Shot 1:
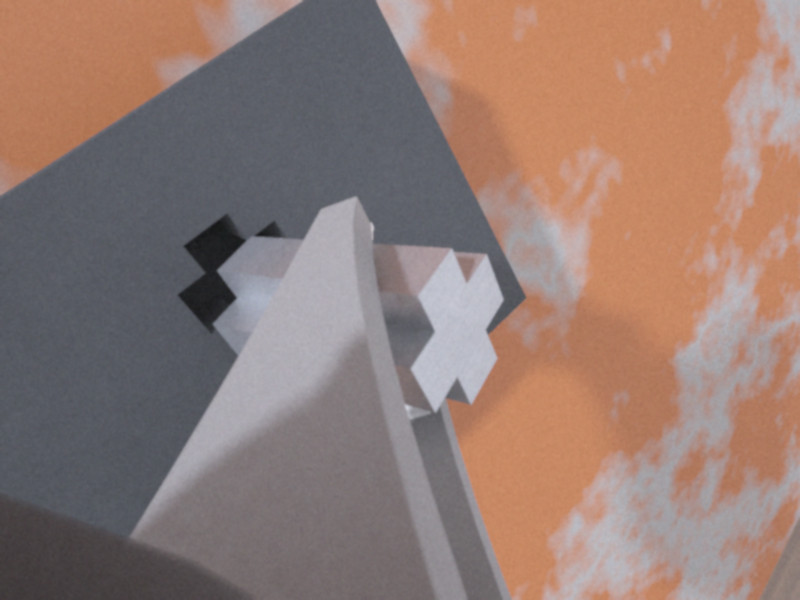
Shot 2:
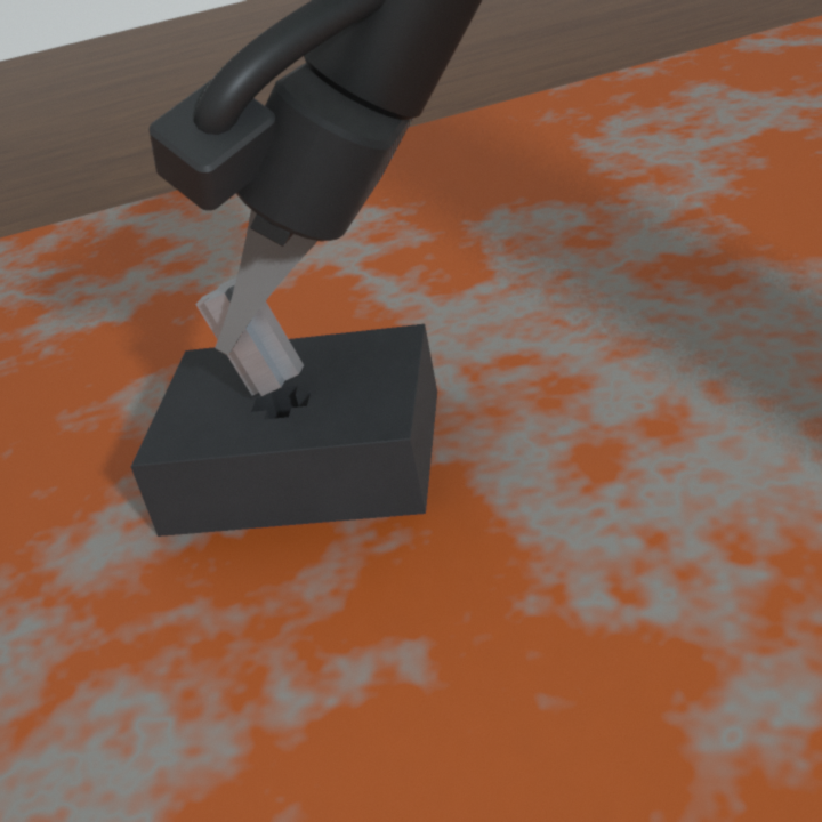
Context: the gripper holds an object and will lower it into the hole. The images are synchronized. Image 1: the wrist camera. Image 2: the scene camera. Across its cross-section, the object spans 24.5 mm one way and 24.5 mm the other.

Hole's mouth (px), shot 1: (243, 276)
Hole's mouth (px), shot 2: (281, 402)
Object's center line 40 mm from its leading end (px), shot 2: (231, 303)
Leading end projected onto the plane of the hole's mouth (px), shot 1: (254, 290)
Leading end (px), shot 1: (266, 298)
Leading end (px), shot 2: (278, 380)
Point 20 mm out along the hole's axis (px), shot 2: (270, 364)
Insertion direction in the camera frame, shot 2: [0.17, 0.82, 0.55]
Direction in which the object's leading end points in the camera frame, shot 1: [-0.78, -0.10, 0.62]
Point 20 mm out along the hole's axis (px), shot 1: (272, 295)

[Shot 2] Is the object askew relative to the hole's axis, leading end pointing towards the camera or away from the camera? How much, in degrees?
Towards, 15°

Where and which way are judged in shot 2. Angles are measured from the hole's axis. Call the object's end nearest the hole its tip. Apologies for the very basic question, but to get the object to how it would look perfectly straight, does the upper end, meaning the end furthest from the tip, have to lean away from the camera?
No
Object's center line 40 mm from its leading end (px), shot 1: (423, 324)

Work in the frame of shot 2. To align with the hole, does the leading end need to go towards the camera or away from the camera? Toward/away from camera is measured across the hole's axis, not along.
Towards

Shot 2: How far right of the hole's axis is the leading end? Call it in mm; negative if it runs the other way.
1.2

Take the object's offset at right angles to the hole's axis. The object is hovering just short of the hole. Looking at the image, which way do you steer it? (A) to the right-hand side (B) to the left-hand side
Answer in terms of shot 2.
B
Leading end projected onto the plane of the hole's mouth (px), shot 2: (282, 397)

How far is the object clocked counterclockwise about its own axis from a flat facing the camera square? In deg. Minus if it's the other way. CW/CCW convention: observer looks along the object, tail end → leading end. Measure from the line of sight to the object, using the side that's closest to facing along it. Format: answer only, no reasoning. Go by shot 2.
-24
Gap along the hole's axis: 8.9 mm
